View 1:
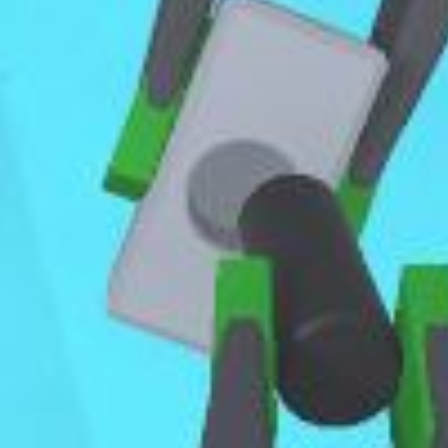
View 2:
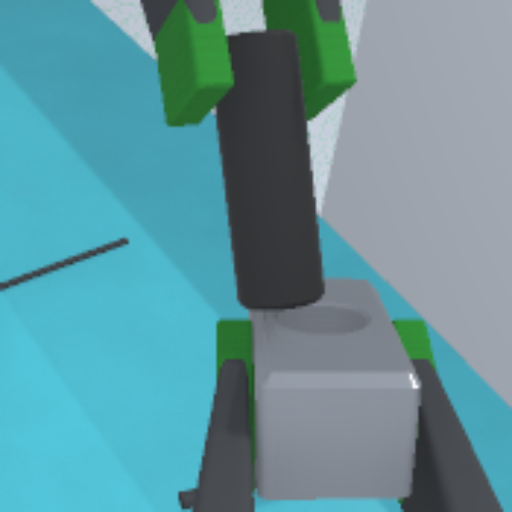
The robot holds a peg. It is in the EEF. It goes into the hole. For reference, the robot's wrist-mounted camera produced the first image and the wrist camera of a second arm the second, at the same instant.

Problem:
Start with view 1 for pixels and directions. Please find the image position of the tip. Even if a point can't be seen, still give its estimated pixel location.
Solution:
(290, 221)
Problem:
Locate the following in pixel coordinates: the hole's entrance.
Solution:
(243, 197)
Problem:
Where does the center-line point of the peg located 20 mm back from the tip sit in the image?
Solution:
(310, 280)
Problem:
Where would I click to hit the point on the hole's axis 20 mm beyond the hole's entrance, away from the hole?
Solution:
(250, 227)
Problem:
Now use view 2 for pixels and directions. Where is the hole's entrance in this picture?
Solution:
(322, 317)
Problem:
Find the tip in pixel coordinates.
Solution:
(282, 302)
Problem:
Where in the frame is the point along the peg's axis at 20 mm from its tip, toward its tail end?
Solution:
(269, 187)
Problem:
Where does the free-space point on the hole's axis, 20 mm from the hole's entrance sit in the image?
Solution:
(326, 205)
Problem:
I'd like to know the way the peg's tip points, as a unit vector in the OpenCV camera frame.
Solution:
[0.12, 0.97, 0.22]
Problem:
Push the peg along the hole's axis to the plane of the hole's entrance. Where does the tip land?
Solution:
(281, 316)
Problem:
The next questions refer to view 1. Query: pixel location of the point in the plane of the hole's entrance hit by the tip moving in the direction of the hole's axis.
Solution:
(289, 218)
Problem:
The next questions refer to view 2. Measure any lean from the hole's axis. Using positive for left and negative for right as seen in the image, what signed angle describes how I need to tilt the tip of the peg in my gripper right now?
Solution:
8°
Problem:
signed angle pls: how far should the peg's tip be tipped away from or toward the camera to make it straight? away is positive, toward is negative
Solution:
+8°
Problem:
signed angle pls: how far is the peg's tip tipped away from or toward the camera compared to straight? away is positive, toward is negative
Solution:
-8°
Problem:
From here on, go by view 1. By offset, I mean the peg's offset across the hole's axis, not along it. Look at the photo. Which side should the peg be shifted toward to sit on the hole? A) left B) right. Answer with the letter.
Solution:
A
